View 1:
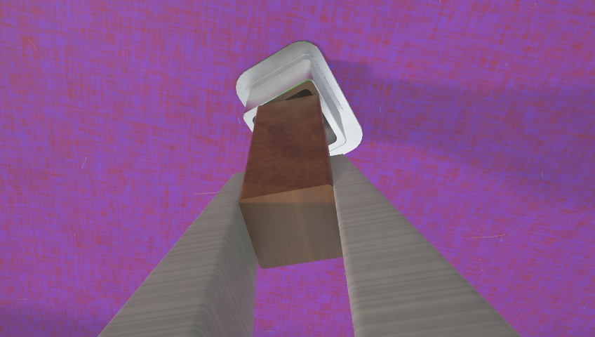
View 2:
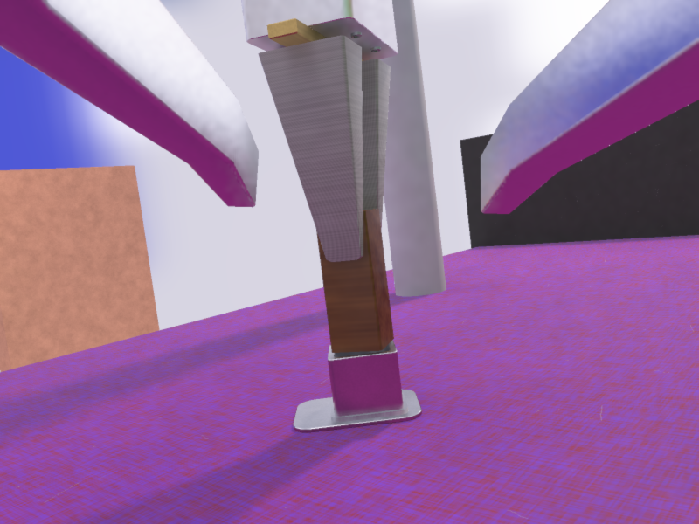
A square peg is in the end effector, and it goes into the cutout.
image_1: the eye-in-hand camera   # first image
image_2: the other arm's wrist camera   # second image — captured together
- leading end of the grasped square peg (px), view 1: (293, 128)
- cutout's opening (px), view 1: (295, 129)
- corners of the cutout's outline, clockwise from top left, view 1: (250, 118), (308, 87), (338, 140), (283, 167)
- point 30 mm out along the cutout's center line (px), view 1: (295, 164)
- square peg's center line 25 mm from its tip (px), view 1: (293, 156)
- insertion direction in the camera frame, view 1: [0.00, -0.50, 0.86]
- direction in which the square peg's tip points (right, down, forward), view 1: [0.00, -0.50, 0.86]
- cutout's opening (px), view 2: (361, 347)
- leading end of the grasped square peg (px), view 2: (363, 345)
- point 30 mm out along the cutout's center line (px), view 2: (354, 290)
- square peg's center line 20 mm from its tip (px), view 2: (358, 306)
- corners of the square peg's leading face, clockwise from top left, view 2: (330, 352), (347, 340), (394, 337), (381, 350)
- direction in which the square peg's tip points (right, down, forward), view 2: [0.12, 0.99, 0.09]
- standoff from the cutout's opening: 1 mm
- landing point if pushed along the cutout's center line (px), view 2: (363, 347)
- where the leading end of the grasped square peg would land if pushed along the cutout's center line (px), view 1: (293, 127)
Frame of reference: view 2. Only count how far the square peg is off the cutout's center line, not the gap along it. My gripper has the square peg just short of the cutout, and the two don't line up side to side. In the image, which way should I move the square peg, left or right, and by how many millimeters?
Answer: Left, 1 mm
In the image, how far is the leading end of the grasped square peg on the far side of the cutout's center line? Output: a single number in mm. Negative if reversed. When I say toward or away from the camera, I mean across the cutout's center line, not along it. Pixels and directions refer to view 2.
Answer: 0
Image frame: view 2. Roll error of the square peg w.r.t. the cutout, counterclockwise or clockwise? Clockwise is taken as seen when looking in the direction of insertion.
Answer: clockwise
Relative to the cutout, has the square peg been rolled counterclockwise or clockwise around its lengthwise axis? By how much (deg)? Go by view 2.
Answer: 18.2° clockwise
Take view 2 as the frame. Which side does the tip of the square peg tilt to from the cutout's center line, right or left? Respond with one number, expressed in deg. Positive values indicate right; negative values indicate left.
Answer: 0.0
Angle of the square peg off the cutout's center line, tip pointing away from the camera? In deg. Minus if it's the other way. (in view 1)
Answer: 0.0
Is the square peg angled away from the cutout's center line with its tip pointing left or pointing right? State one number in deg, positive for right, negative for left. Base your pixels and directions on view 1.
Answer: 0.0
